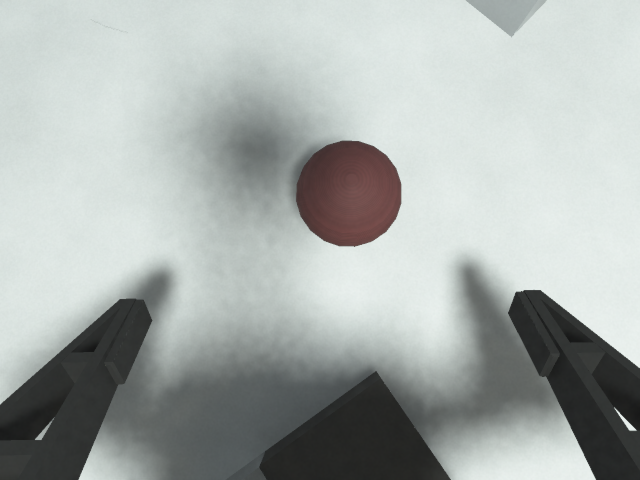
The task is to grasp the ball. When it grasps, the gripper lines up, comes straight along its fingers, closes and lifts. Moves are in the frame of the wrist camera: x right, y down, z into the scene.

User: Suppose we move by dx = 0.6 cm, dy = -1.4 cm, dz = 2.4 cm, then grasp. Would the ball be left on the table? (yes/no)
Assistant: yes

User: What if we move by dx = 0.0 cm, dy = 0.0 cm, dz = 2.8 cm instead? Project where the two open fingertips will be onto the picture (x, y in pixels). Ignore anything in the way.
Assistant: (184, 294) and (470, 288)

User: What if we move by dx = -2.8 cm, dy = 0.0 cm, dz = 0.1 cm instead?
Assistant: (42, 308) and (398, 300)
